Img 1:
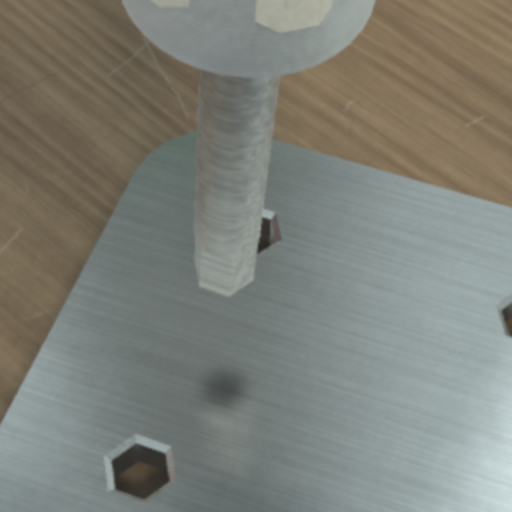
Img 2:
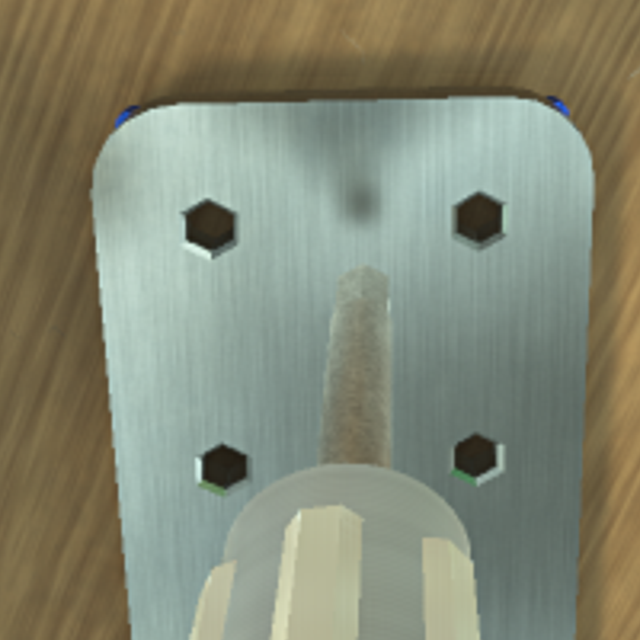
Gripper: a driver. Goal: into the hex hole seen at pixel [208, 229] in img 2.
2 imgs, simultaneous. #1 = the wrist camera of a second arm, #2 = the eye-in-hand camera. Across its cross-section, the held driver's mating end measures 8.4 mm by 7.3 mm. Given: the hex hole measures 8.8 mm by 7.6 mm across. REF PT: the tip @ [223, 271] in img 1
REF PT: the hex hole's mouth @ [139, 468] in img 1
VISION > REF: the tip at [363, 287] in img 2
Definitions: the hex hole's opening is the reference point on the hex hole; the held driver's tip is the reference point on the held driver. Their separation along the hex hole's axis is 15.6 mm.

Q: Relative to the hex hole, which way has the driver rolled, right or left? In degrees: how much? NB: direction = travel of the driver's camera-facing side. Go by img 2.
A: 0°
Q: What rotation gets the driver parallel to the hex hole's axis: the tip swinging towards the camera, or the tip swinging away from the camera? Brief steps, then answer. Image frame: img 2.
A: If it were straight, the driver would be seen about 27° from end-on
It's seen about 31° from end-on
Its tail end leans 31 - 27 = 4° away from the camera, so its tip points towards the camera
Final answer: away
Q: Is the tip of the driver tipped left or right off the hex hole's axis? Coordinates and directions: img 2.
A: right
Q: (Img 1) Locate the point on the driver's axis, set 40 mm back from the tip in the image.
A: [240, 67]
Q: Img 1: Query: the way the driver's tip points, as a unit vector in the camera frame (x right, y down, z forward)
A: [-0.04, 0.41, 0.91]
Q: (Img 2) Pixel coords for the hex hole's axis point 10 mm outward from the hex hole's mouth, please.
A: [200, 256]
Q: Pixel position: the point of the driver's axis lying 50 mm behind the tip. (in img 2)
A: [349, 544]
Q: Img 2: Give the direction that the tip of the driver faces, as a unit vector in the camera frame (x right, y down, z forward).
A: [-0.02, -0.32, 0.95]
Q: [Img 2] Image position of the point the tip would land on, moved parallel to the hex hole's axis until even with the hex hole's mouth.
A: [362, 242]
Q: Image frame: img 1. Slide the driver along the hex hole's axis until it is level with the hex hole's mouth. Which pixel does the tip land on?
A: [223, 334]
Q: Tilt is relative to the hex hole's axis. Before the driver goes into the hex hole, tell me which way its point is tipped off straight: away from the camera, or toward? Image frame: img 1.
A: Away
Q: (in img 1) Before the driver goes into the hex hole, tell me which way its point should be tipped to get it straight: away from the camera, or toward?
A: Toward
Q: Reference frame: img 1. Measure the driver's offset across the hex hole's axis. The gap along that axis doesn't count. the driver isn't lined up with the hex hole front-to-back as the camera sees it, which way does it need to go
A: forward, toward the camera
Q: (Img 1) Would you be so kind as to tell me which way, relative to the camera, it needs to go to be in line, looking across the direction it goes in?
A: Toward the camera
